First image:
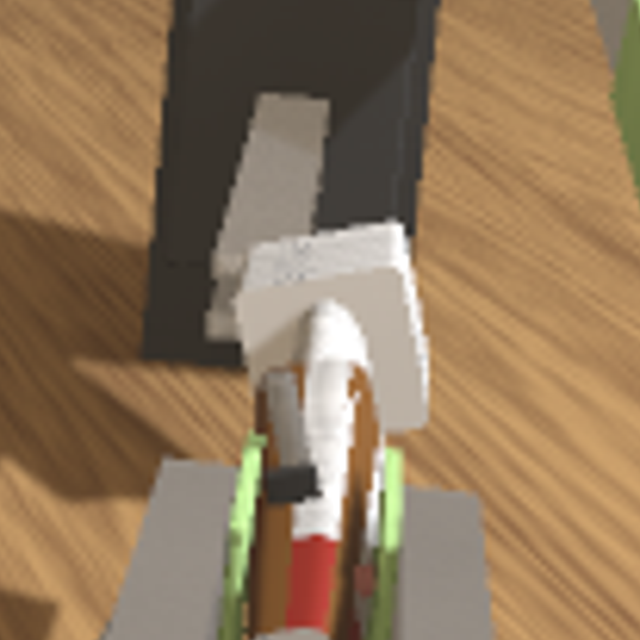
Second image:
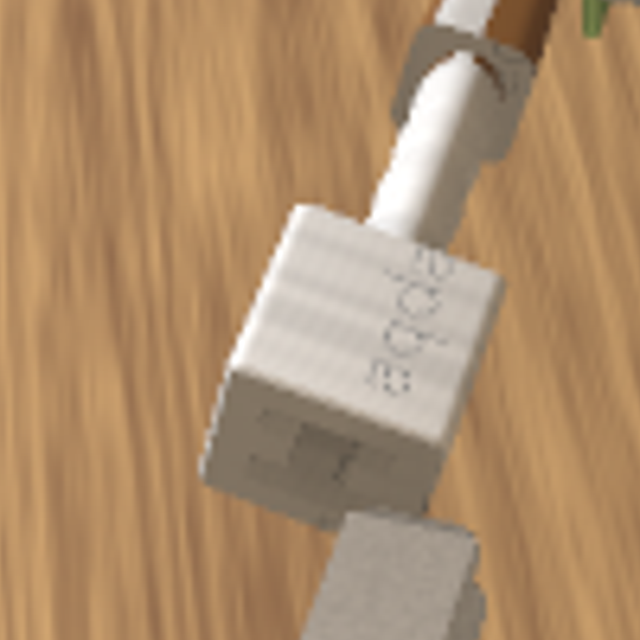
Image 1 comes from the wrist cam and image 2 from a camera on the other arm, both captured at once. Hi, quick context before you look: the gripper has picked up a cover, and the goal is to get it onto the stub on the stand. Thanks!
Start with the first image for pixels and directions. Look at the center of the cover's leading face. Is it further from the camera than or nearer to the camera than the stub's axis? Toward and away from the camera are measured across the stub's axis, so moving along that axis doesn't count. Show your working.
The first image: leading end at (337, 308), stub at (254, 304)
The second image: leading end at (318, 466), stub at (424, 544)
Let g be the gap along the axis, d the offset away from the first image's camera, and s the offset to the right in the first image
s ≈ 7.1 mm
In the first image it looks -1.2 mm out along the axis: 0.33 g + 0.94 d - 0.05 s = -1.2
In the second image it looks 2.1 mm out along the axis: 0.86 g - 0.49 d - 0.16 s = 2.1
Solving: g = 2.7 mm, d = -1.8 mm
Final answer: nearer

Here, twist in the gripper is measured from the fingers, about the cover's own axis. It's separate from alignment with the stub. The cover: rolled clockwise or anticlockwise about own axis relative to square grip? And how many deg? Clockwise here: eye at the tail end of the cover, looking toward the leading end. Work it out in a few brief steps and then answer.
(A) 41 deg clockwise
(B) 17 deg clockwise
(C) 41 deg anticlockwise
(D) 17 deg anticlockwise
Across its leading end, its midline runs from (258, 322) to (416, 295)
Square in the fingers, that would run from (257, 299) to (417, 317)
So it's rolled about 17° anticlockwise
Final answer: D

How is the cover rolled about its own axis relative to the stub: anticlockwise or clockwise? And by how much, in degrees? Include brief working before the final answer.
Across its leading end, its midline runs from (258, 322) to (416, 295)
Matched to the stub, that would run from (257, 299) to (417, 317)
So it's rolled about 17° anticlockwise
Final answer: anticlockwise, 17 deg
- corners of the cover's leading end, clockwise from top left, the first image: (243, 246), (401, 218), (431, 371), (274, 397)
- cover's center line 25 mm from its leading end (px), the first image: (326, 416)
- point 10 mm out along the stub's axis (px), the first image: (245, 343)
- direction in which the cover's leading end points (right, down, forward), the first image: [0.07, -0.18, 0.98]
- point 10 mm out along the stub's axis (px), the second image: (472, 406)
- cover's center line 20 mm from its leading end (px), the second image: (417, 210)
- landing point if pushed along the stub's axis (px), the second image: (303, 505)
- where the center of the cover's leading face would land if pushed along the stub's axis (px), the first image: (338, 298)

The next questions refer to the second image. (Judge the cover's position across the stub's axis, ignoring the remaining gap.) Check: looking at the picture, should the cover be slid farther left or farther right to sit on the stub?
Farther right

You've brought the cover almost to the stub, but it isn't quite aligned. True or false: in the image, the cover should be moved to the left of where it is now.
False
